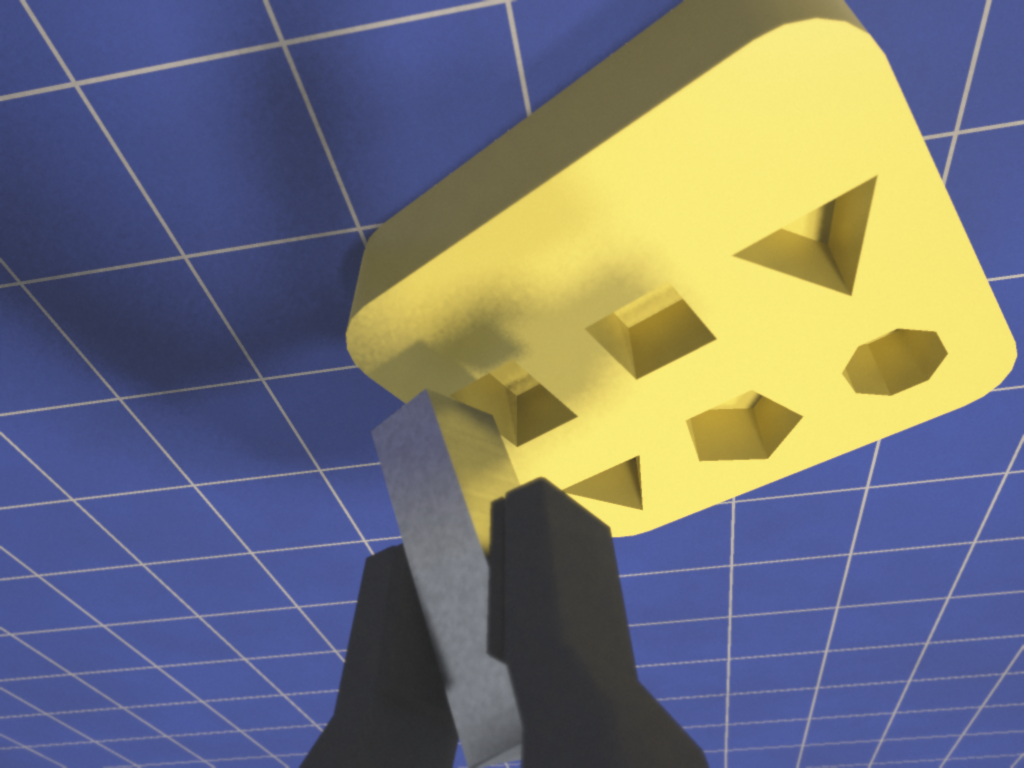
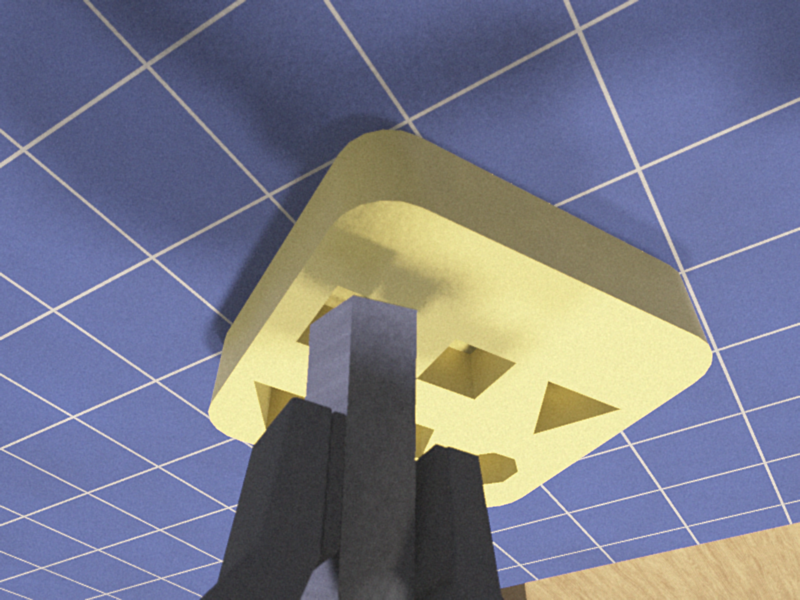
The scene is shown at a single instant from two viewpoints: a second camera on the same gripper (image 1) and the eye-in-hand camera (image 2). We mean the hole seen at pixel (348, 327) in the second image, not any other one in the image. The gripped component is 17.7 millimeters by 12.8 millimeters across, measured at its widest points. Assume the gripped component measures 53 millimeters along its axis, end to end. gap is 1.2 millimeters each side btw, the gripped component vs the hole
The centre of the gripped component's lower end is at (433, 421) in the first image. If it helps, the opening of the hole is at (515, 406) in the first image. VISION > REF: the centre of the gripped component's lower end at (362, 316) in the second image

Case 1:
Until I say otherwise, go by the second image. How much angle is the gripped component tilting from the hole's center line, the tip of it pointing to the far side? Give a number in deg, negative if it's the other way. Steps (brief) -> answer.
If it were straight, the gripped component would be seen about 48° from end-on
It's seen about 70° from end-on
Its tail end leans 70 - 48 = 22° to the far side, so its tip points to the near side
Answer: -22
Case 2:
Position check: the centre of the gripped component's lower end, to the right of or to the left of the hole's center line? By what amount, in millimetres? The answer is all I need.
right, 2.6 mm
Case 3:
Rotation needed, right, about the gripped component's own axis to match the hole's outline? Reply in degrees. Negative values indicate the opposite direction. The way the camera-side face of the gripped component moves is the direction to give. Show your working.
Across its tip, its midline runs from (330, 309) to (392, 322)
Matched to the hole, that would run from (330, 309) to (392, 322)
So it's rolled about 0°
Answer: 0
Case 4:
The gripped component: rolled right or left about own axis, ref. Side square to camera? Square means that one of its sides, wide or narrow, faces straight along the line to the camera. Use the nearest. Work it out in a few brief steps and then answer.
Across its tip, its midline runs from (330, 309) to (392, 322)
Square to the camera, that would run from (327, 314) to (396, 317)
So it's rolled about 27° right
Answer: right
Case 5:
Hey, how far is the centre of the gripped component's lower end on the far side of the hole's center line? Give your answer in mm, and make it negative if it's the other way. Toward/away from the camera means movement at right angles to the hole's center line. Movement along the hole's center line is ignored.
-16.6
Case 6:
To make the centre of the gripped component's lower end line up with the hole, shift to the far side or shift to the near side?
far side
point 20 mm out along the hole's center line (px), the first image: (515, 494)
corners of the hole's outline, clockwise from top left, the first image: (449, 395), (512, 359), (578, 416), (517, 447)
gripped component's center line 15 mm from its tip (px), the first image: (459, 497)
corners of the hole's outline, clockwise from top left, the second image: (337, 285), (403, 311), (357, 363), (295, 341)
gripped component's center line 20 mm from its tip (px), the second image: (357, 425)
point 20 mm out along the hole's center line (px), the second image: (343, 405)
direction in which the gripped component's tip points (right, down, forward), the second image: [0.02, -0.93, 0.37]
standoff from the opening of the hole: 11.6 mm
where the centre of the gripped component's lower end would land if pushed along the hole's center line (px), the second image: (364, 271)
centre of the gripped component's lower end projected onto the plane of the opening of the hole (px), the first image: (438, 371)
